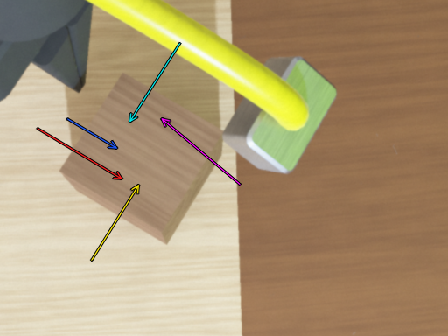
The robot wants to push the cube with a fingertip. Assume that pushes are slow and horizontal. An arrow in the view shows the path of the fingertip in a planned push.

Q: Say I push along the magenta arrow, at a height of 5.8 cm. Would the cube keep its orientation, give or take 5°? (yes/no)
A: no
